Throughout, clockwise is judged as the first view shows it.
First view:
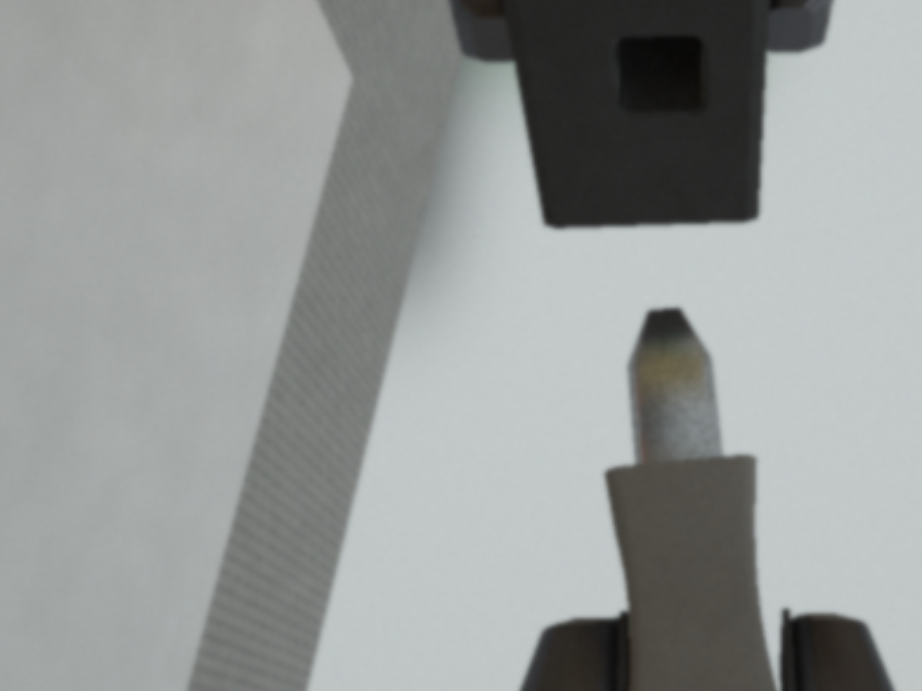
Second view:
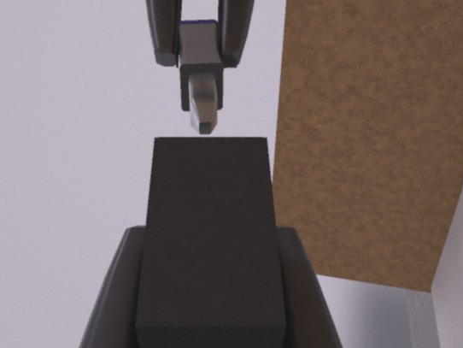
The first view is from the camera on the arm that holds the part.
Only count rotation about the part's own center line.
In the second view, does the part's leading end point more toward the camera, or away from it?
Toward
